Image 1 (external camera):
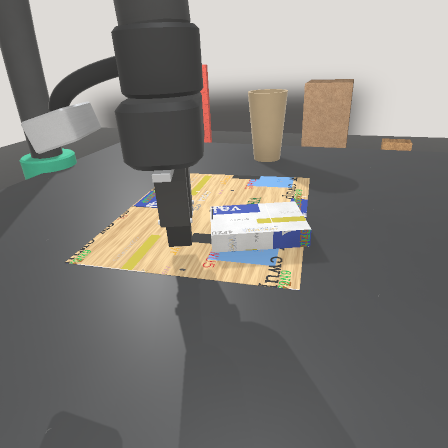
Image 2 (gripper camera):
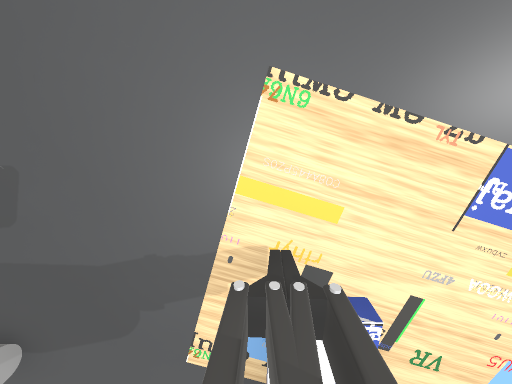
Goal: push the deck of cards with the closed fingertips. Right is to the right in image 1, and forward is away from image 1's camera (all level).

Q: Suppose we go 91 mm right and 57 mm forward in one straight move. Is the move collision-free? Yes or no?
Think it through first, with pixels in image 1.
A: Path of the gripper's tip: (180, 243) to (269, 213)
Height above the table: 9 mm to 9 mm
After 21 mm, a finger hits the deck of cards at (211, 224).
Answer: No
